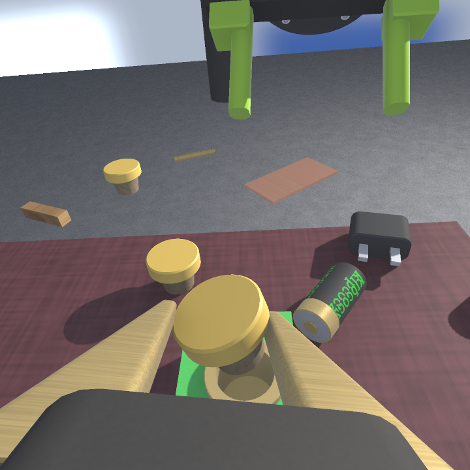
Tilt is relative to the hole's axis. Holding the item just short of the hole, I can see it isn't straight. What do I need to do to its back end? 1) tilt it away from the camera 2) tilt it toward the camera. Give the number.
2

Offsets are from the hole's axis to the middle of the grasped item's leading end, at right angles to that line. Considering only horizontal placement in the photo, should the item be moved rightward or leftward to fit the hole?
It should be moved rightward.

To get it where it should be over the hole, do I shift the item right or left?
right

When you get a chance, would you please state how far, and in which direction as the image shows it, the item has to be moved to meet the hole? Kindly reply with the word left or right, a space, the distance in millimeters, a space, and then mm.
right 1 mm

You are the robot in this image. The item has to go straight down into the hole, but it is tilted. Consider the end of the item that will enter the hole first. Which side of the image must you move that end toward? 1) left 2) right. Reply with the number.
1
